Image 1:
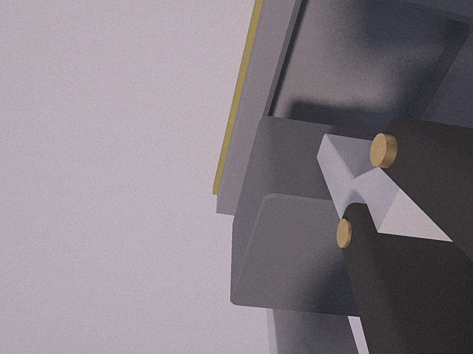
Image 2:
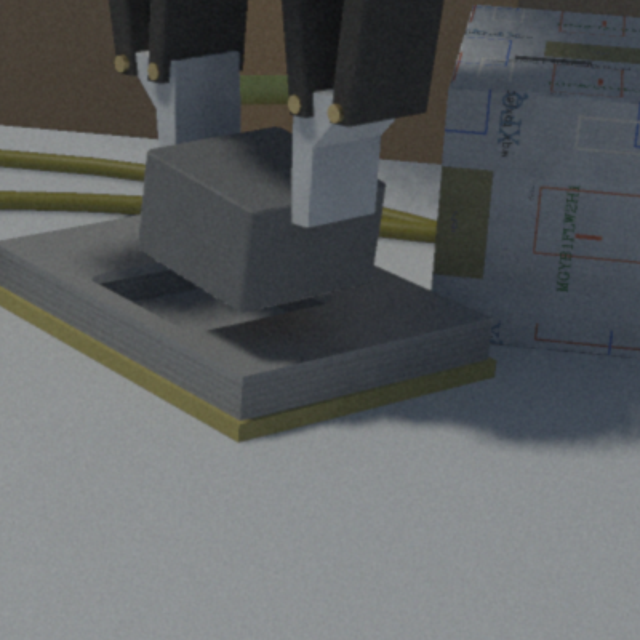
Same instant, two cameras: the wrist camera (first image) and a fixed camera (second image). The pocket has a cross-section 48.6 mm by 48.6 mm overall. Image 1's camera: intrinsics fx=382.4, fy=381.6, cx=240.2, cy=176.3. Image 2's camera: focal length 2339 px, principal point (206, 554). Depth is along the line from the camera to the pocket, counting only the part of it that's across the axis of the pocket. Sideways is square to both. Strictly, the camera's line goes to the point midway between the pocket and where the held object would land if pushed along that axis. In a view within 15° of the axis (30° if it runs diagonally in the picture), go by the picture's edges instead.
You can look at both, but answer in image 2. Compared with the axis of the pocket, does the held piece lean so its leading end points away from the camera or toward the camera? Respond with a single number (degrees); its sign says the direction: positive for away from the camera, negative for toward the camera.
+4

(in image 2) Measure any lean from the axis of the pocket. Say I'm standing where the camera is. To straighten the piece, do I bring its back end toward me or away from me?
Away

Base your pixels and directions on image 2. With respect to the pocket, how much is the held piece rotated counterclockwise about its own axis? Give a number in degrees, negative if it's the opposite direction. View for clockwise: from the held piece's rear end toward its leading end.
+2

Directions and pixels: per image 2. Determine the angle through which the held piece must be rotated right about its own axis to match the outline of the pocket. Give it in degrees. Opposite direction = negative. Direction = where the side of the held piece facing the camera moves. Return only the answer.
-2

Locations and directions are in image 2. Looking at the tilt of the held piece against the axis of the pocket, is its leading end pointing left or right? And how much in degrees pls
4 degrees left

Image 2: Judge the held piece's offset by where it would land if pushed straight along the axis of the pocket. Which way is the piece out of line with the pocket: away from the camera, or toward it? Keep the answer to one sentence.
It is out of line toward the camera.

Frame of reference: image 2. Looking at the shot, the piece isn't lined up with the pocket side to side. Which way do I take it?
Left

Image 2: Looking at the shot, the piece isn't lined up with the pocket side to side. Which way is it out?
Right
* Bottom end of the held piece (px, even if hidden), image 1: (319, 188)
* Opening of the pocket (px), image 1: (358, 91)
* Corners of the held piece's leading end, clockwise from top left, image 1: (262, 115), (428, 141), (361, 241), (233, 226)
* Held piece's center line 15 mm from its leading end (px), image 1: (327, 226)
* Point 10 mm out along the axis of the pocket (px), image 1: (367, 106)
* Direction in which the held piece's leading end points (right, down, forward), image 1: [0.01, -0.69, 0.72]
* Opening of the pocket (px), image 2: (212, 288)
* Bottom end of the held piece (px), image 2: (254, 265)
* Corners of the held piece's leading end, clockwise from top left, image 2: (136, 248), (266, 220), (373, 282), (241, 313)
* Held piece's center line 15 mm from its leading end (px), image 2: (260, 214)
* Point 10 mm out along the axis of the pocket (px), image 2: (213, 255)
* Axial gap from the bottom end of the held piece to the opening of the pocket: 16 mm
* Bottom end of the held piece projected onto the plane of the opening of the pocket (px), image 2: (251, 320)
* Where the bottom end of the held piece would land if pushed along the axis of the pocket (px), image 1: (311, 158)

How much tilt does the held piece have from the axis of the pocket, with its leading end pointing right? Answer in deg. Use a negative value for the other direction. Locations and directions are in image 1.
+3

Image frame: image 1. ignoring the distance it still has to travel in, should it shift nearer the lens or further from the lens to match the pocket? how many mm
nearer the lens, 17 mm

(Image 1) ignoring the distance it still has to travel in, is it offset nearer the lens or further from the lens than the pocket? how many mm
further from the lens, 17 mm
